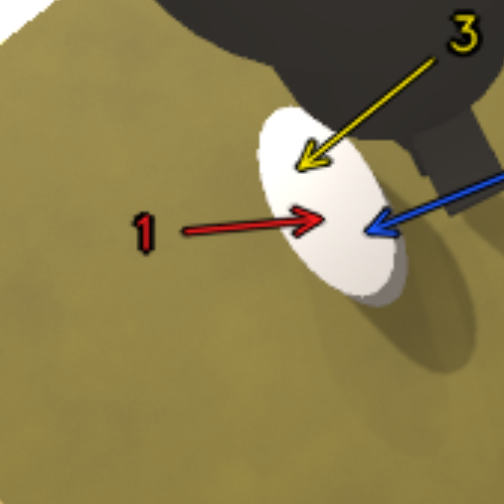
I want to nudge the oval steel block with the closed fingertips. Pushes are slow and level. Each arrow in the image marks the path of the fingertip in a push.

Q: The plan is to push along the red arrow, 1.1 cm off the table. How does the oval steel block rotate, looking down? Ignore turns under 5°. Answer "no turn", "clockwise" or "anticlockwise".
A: no turn

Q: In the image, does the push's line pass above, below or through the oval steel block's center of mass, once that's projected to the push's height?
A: Through it

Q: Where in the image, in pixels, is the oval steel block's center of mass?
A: (337, 211)

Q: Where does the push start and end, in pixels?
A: From (185, 231) to (319, 219)
